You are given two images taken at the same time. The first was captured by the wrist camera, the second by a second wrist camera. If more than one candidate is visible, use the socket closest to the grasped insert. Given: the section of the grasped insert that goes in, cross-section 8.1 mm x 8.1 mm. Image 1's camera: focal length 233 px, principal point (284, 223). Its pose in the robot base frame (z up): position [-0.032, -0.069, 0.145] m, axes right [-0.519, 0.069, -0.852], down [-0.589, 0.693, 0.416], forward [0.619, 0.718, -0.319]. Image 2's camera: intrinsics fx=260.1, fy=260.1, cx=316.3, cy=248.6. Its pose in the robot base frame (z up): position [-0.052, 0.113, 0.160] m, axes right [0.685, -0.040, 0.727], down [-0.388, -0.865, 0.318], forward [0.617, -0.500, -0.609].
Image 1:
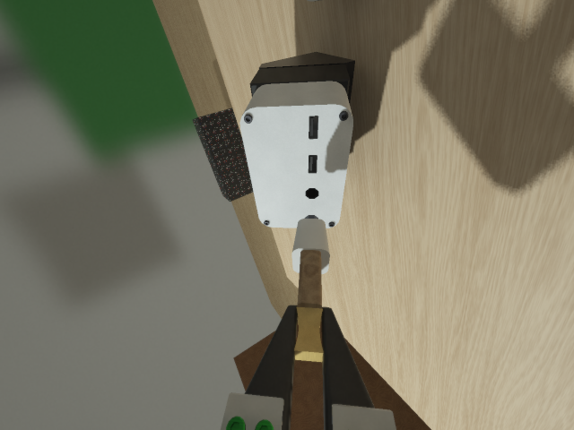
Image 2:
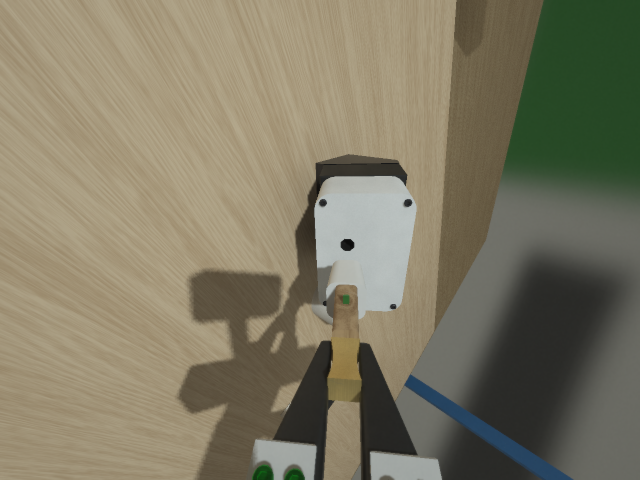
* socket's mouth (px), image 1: (312, 193)
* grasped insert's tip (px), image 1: (311, 219)
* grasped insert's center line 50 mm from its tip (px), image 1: (309, 298)
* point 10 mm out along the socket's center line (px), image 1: (311, 203)
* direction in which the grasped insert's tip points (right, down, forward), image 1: [0.10, -0.72, 0.69]
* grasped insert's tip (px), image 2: (346, 265)
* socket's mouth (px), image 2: (347, 244)
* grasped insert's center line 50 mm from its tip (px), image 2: (345, 334)
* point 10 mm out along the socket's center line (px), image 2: (347, 252)
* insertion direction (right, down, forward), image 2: [0.11, -0.50, 0.86]
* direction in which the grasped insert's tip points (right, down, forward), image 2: [0.11, -0.50, 0.86]
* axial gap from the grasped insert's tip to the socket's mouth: 24.3 mm
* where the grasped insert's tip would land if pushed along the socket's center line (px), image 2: (347, 244)
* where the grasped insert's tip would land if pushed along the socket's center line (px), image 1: (312, 193)
